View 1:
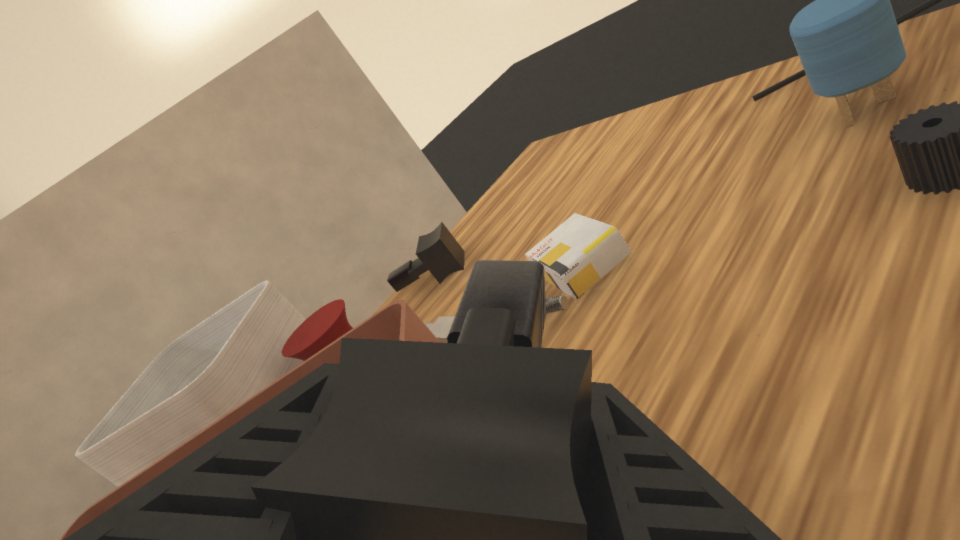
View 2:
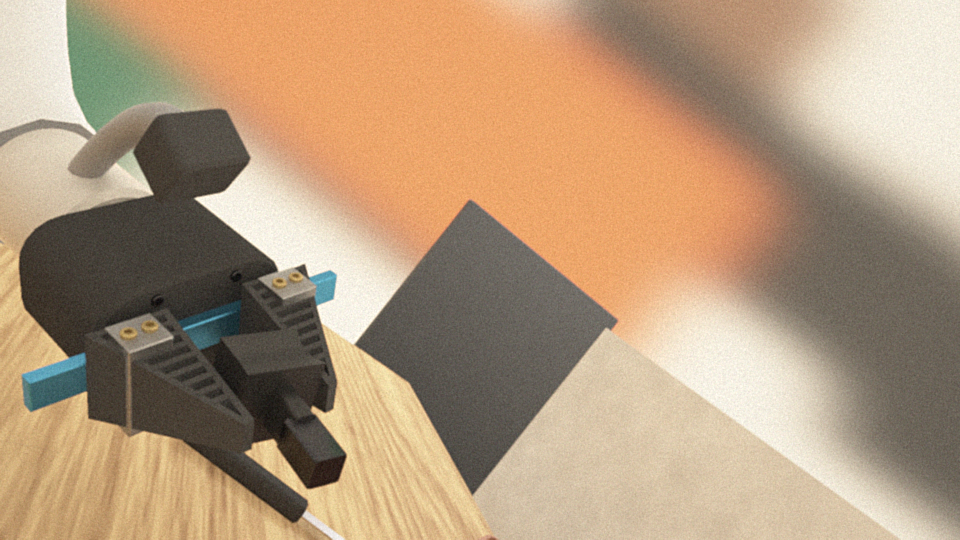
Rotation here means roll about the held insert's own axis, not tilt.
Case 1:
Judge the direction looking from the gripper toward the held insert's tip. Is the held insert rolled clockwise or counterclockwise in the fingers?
counterclockwise
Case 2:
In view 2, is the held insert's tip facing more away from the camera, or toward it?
toward
